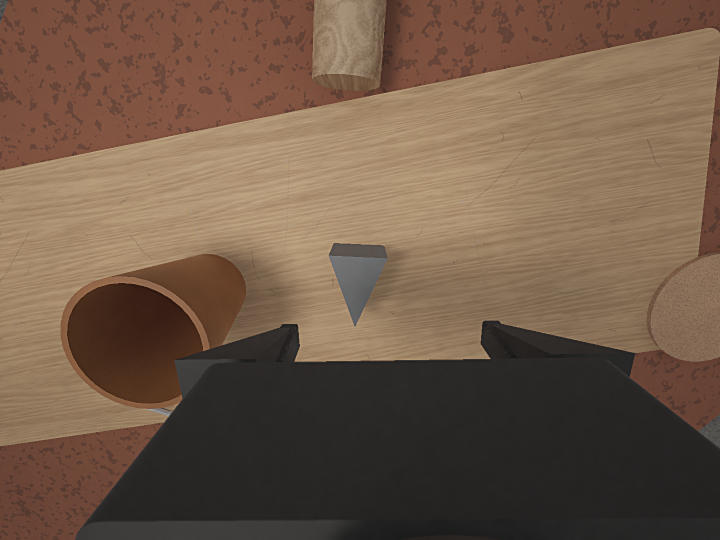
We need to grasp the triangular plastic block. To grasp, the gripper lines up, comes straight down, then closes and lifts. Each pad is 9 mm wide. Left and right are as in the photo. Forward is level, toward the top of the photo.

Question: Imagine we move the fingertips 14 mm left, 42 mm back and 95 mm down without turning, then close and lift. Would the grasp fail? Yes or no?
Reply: Yes

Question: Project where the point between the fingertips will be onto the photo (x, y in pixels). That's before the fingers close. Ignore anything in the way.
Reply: [360, 324]
